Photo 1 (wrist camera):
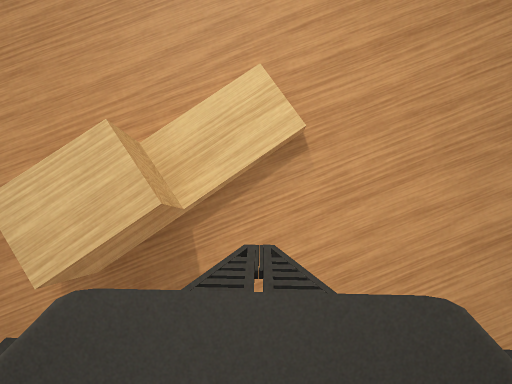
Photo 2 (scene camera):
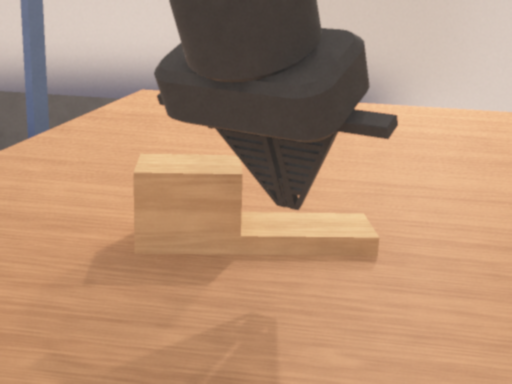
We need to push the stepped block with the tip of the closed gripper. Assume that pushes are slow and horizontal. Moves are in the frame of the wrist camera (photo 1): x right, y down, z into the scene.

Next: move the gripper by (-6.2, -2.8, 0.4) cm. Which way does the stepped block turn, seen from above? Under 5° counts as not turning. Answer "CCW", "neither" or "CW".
neither

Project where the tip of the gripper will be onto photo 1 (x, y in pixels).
(113, 182)
